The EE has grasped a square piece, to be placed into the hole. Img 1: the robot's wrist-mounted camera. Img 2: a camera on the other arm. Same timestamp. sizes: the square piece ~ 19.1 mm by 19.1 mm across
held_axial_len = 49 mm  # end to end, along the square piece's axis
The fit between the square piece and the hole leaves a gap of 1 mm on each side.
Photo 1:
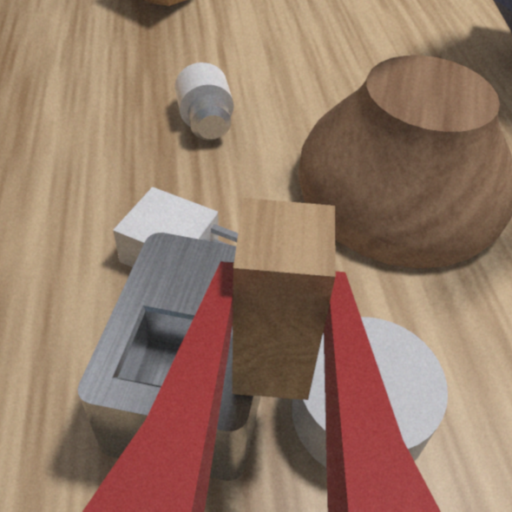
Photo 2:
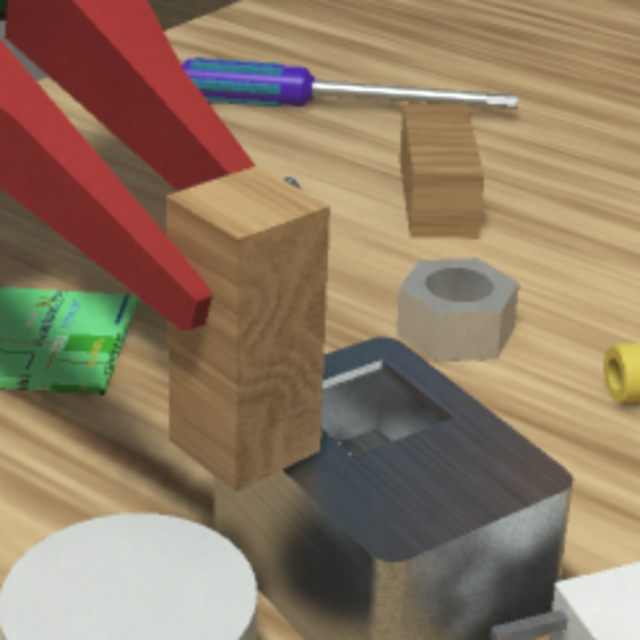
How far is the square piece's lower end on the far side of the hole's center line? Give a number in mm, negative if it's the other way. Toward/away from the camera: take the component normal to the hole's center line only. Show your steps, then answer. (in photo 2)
Photo 2: tip at (244,445), hole at (368,406)
Photo 1: tip at (272,363), hole at (170,348)
Let g be the gap along the axis, d the offset away from photo 2's camera, and s the offset to the right in photo 2
s ≈ -22.4 mm
In photo 2 it looks -8.1 mm out along the axis: 0.83 g + 0.56 d + 0.03 s = -8.1
In photo 1 it looks 25.2 mm across the axis (right is positive): -0.84 d - 0.54 s = 25.2
Solving: g = 1.6 mm, d = -15.6 mm
Final answer: -15.6
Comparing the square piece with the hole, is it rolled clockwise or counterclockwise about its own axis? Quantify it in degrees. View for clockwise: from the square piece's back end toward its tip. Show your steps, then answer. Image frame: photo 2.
Across its tip, its midline runs from (201,465) to (286,426)
Matched to the hole, that would run from (198,462) to (289,429)
So it's rolled about 7° counterclockwise
Final answer: 7° counterclockwise
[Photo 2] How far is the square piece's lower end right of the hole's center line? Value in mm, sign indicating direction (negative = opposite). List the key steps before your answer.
Tip at (244,445), hole at (368,406)
Gap along the axis ≈ 1.6 mm
Pushed straight in, it lands at (244,453)
Its miss has a component of 121.8 px left
Scale that way ≈ 5.45 px/mm
Offset = 121.8 / 5.45 = 22.3 mm
Final answer: -22.3
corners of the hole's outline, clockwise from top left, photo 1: (145,308), (219,323), (198,391), (117,375)
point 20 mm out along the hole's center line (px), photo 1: (164,303)
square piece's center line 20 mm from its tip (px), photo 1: (277,319)
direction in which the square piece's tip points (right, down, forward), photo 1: [-0.08, 0.66, 0.75]
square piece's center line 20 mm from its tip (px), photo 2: (246,350)
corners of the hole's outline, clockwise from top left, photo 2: (290,395), (380,363), (446,416), (353,452)
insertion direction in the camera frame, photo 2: [-0.04, 0.89, 0.46]
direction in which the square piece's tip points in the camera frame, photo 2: [-0.04, 0.89, 0.46]
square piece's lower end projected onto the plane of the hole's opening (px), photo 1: (272,366)
